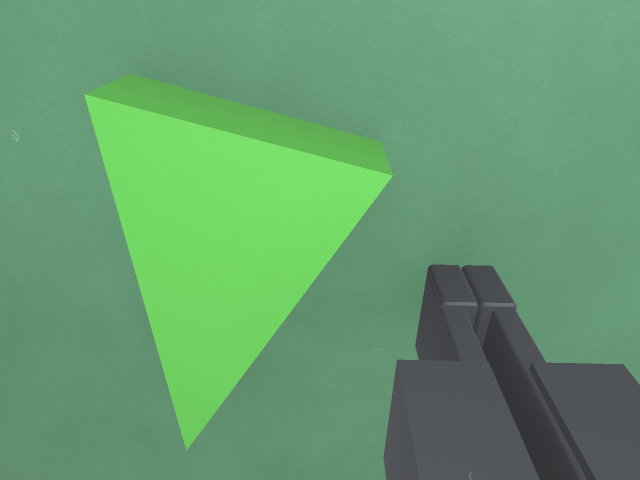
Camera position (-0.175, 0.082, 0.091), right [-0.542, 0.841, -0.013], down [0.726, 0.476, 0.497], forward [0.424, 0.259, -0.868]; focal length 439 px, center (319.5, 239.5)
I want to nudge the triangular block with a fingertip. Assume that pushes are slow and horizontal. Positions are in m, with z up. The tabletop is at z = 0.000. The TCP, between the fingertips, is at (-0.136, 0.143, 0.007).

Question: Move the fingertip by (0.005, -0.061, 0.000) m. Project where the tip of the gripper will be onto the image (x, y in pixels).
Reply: (210, 194)

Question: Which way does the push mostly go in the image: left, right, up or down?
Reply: left

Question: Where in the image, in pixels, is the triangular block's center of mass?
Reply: (228, 249)

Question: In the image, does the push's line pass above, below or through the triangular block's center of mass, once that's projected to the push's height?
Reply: Above it

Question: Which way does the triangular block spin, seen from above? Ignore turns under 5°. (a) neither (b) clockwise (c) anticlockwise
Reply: c
